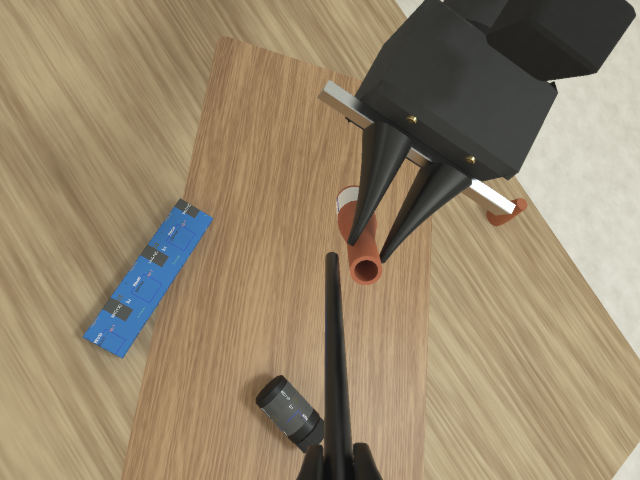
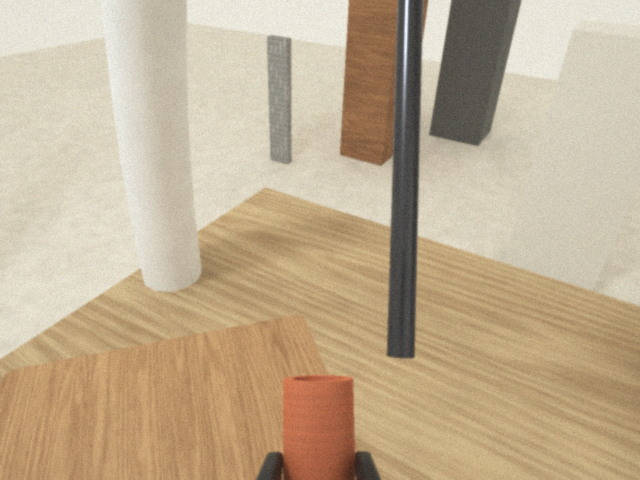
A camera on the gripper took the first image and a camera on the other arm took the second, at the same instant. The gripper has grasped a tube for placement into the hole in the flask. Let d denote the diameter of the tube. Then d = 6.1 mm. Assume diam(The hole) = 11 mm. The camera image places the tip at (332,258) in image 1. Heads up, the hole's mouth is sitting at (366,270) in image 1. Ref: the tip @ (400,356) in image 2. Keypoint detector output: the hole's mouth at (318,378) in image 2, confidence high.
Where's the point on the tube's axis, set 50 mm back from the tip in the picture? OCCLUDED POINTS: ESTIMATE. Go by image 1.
(333,309)
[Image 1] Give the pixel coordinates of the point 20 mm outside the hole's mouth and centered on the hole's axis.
(370,292)
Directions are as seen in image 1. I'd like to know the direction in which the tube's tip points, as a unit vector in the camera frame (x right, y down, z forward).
[0.01, -0.31, 0.95]
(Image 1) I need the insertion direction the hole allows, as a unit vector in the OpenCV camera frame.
[0.00, -0.40, 0.92]
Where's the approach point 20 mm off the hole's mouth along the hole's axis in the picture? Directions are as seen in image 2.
(317,284)
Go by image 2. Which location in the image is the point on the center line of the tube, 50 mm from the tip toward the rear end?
(406,133)
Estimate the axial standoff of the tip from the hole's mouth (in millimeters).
4 mm
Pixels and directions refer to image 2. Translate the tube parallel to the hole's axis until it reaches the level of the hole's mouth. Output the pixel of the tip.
(401,376)
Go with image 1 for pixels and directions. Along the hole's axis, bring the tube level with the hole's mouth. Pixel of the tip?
(331,254)
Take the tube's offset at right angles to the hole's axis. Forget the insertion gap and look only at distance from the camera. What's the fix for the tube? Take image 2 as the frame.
Move it toward the camera.
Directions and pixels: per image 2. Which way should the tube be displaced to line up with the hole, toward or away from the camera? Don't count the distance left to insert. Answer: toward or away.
toward
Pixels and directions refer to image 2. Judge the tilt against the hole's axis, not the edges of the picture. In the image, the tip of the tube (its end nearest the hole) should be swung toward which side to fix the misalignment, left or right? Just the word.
right
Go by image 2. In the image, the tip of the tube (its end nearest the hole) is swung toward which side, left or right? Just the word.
left
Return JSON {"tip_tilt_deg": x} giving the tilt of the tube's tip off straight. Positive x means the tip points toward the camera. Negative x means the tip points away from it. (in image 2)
{"tip_tilt_deg": -4}
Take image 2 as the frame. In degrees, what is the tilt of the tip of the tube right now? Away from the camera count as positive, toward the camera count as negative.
+4°
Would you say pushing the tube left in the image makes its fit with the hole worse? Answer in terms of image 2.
No
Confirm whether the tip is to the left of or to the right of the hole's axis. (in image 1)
left
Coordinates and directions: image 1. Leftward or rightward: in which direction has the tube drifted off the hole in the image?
Leftward
